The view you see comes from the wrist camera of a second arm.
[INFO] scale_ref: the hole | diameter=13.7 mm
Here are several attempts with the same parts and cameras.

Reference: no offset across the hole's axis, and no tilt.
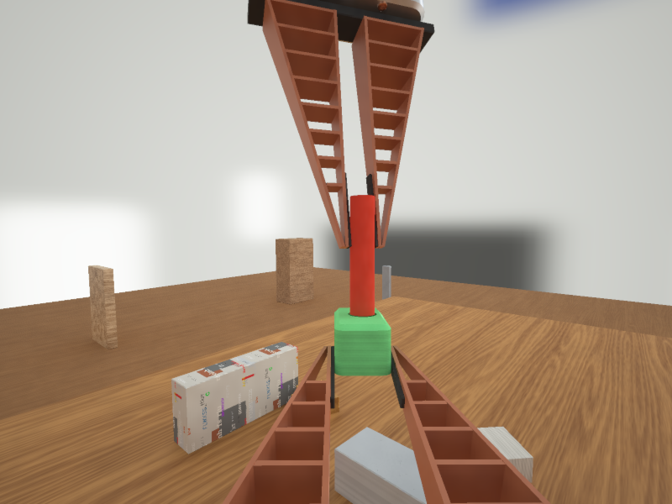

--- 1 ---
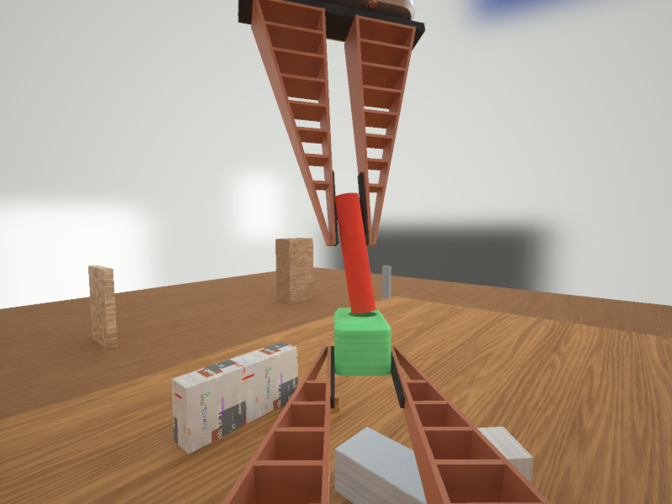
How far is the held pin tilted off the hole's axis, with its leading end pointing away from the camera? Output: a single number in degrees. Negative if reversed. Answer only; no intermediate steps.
-4
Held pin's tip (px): (363, 311)

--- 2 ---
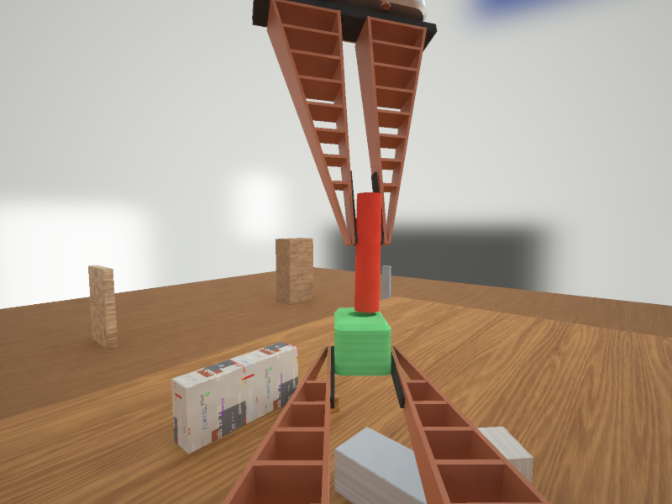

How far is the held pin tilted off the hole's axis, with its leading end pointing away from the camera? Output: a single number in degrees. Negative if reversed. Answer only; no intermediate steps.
1
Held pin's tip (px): (366, 310)

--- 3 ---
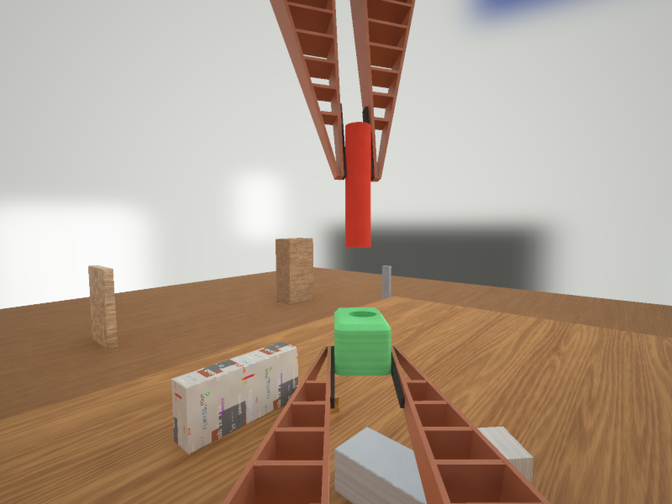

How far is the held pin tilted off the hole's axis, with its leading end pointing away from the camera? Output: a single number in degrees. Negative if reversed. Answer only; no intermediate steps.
0
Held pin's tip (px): (357, 247)

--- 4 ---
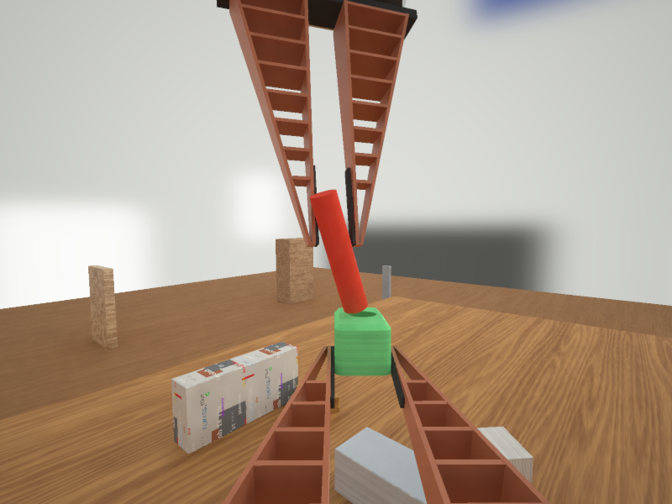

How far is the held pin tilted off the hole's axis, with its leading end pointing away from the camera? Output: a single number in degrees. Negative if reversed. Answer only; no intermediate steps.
19
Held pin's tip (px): (355, 306)

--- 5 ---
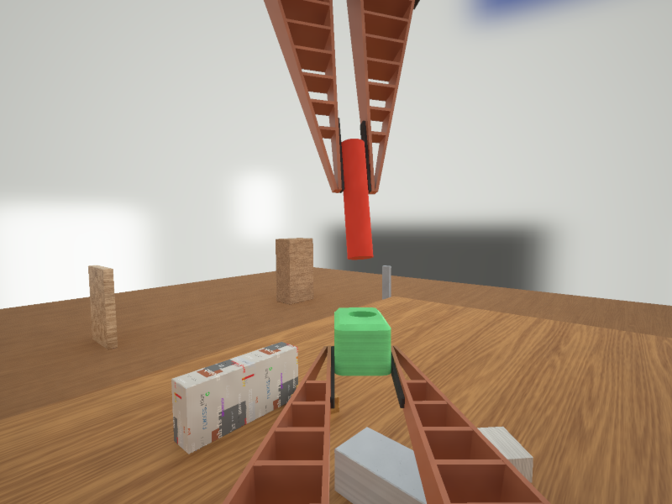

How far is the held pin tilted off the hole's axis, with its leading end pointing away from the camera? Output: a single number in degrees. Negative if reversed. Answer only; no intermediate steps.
-10
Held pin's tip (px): (360, 257)

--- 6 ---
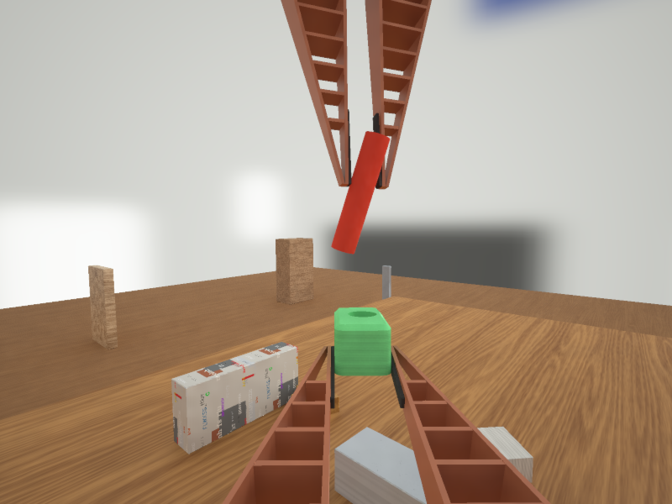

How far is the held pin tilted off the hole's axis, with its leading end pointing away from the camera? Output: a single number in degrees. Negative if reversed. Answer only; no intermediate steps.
8
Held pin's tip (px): (342, 249)

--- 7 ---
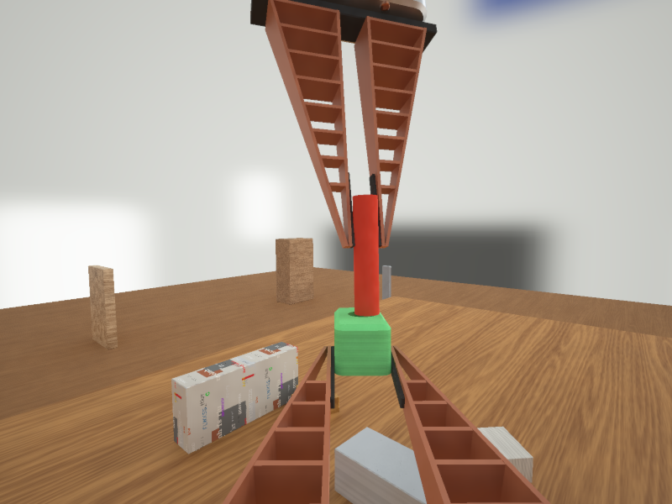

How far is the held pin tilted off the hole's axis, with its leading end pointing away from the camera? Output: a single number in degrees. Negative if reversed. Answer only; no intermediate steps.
1
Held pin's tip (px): (367, 313)
